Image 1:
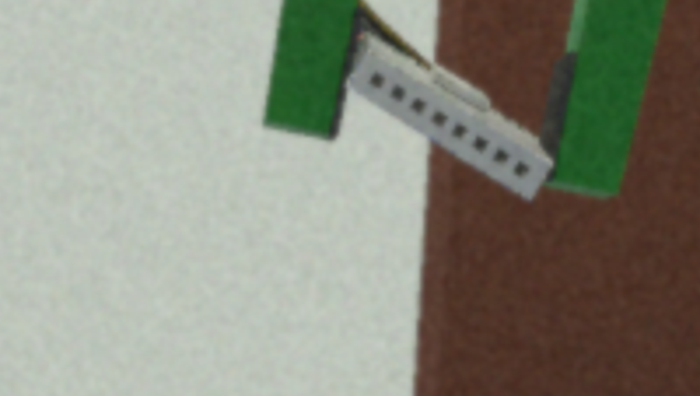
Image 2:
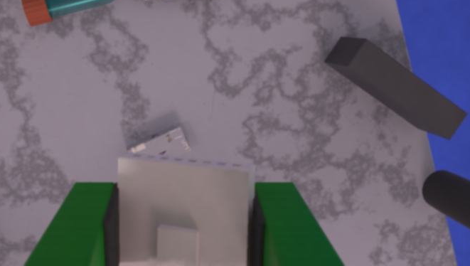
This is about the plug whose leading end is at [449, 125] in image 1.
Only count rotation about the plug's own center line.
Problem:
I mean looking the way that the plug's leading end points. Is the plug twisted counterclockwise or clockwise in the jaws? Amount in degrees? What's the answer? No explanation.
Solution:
Counterclockwise, 20°

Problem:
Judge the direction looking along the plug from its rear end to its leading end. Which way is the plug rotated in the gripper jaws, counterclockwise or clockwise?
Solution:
Counterclockwise

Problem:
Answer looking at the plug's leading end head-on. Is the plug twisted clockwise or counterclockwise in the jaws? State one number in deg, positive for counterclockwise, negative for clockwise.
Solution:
-20
